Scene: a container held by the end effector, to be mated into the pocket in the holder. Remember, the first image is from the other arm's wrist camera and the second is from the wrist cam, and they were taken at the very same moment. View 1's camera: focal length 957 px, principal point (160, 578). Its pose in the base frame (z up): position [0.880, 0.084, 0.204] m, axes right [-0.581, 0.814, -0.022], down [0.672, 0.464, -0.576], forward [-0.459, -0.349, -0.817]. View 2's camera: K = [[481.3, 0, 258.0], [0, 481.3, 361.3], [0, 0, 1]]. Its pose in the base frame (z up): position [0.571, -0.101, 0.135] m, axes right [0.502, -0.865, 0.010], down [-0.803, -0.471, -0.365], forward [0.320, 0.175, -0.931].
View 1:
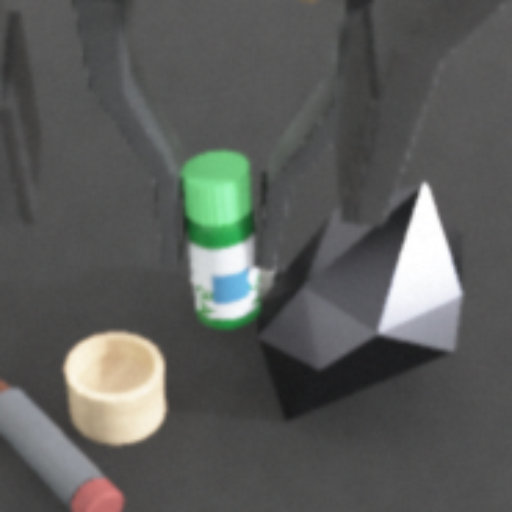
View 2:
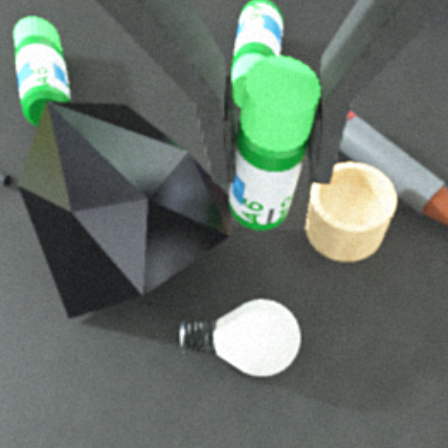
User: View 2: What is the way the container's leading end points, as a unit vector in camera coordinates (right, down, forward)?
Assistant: [-0.13, 0.32, 0.94]
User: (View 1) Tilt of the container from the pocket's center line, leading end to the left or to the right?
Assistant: right
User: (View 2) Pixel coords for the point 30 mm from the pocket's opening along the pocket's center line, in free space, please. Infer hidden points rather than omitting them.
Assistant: (372, 131)
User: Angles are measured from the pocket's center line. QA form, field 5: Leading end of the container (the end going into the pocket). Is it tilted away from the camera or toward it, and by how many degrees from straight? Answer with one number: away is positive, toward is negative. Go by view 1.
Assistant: -3°
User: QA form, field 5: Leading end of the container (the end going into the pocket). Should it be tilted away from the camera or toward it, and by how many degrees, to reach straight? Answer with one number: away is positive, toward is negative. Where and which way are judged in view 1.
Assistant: 3°
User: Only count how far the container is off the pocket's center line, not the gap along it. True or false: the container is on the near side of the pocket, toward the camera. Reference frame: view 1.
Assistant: False
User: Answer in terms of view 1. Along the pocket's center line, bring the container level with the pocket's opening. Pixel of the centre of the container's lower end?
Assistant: (227, 339)
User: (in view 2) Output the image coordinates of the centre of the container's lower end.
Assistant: (257, 208)
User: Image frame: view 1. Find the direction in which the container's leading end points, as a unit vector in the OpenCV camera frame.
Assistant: [0.13, 0.62, 0.78]
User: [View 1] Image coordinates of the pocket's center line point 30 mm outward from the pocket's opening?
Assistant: (108, 289)
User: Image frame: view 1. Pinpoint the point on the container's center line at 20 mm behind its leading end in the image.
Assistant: (223, 259)
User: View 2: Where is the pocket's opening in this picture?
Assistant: (353, 195)
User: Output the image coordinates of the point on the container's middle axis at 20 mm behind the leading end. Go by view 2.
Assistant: (266, 167)
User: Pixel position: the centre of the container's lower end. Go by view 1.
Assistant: (229, 313)
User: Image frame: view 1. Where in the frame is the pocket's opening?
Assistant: (114, 365)
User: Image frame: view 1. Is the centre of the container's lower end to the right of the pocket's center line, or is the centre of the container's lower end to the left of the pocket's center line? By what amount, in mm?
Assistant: 38 mm right
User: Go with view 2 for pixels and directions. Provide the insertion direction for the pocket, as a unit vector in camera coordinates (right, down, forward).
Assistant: [-0.01, 0.36, 0.93]
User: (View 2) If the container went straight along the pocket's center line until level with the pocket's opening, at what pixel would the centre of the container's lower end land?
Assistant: (257, 227)
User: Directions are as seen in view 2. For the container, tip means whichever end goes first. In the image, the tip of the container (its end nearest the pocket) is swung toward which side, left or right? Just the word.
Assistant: left
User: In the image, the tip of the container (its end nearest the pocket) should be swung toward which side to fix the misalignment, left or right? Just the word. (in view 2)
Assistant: right
